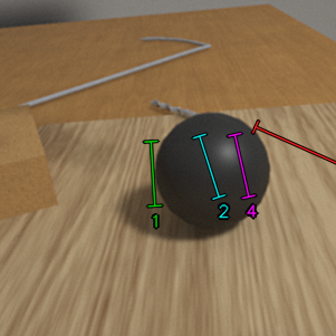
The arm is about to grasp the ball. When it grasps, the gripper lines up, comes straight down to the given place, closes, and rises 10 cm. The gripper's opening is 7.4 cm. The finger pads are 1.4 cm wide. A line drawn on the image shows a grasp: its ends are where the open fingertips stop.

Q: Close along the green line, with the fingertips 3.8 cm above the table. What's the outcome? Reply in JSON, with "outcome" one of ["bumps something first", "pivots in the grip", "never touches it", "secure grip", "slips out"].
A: {"outcome": "slips out"}
